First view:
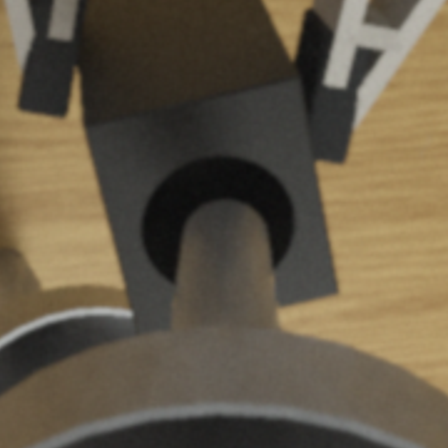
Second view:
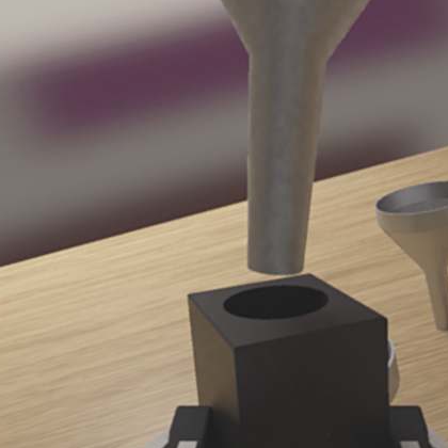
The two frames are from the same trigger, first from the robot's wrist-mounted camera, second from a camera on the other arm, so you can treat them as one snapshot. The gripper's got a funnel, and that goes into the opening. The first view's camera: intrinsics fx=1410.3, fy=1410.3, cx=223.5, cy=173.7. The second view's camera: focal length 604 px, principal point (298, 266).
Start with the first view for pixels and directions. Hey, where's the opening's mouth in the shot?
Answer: (218, 226)
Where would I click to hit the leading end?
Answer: (225, 238)
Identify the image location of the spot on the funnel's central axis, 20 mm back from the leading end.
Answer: (225, 319)
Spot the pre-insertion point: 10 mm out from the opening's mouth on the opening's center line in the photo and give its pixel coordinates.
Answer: (228, 263)
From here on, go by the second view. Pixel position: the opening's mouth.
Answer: (276, 300)
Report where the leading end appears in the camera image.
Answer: (275, 267)
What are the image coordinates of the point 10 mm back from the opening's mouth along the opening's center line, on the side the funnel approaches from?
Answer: (272, 249)
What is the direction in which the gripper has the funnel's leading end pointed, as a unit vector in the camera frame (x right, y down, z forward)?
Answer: [-0.07, 0.96, 0.26]
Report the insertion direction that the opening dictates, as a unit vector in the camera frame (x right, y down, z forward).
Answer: [0.05, 0.96, 0.27]
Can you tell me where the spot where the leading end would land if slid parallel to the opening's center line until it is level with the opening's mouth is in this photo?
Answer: (277, 304)
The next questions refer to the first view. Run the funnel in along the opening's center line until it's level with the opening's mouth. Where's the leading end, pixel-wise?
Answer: (218, 213)
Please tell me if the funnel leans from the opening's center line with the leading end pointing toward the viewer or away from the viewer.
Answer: away
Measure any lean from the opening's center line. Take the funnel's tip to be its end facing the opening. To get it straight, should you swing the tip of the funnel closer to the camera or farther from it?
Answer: closer
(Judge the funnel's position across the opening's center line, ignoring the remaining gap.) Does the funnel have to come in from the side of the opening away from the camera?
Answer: No
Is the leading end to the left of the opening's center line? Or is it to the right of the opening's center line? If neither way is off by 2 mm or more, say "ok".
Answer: ok
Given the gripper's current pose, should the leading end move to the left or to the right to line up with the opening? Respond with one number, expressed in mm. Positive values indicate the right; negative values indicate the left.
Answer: 0
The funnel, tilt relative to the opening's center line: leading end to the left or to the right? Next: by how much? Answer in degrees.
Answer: right, 7°
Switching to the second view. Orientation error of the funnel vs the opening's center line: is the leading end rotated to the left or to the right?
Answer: left
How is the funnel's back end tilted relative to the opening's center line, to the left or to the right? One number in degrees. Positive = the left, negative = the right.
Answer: -7
